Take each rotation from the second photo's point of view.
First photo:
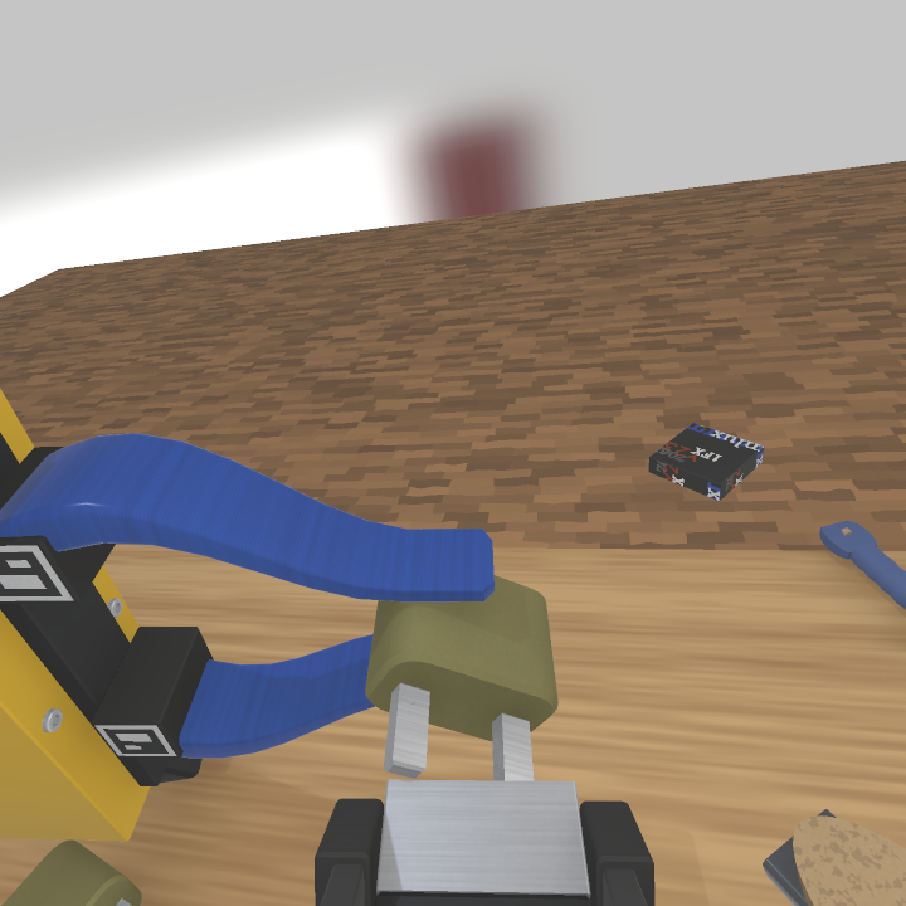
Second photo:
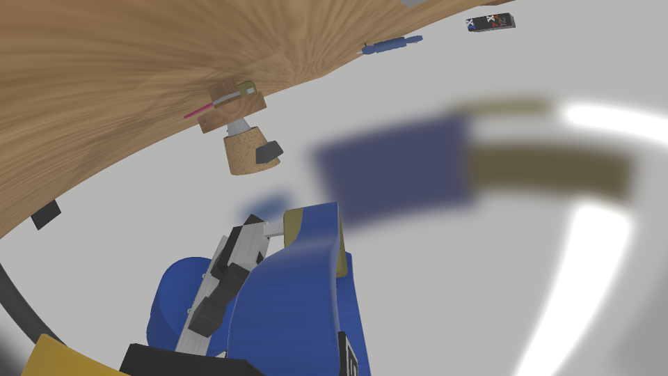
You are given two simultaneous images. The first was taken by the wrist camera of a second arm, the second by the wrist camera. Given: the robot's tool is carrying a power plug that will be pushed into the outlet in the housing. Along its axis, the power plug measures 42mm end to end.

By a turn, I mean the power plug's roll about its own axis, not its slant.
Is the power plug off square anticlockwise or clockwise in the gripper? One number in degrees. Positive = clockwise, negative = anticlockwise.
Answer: -29
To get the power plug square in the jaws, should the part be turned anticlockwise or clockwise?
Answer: clockwise
